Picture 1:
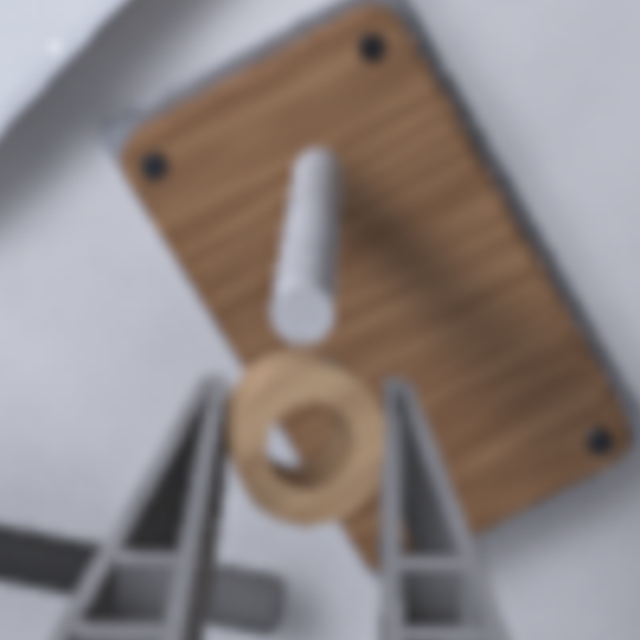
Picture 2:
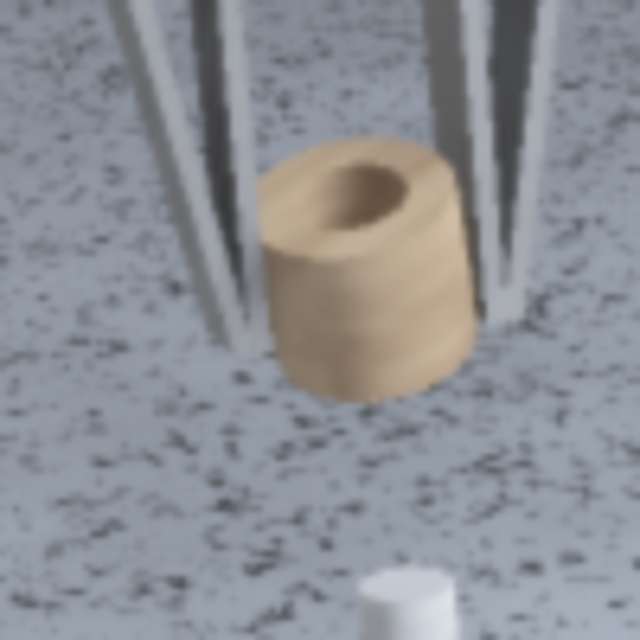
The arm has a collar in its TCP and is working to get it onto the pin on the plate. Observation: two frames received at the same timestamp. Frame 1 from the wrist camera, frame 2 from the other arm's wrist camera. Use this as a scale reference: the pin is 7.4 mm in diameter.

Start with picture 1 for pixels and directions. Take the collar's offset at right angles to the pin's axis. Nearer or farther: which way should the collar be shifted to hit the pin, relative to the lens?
Nearer
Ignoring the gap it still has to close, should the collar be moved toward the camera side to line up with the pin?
Yes
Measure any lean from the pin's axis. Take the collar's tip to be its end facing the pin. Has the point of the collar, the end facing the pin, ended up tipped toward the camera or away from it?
Away from it
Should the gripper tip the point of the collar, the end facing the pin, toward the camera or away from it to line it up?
Toward the camera
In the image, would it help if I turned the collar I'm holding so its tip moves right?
Yes
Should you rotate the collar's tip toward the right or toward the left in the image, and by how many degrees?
Toward the right, 7.6°
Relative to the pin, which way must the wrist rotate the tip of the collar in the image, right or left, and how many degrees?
Right, 7.6 degrees
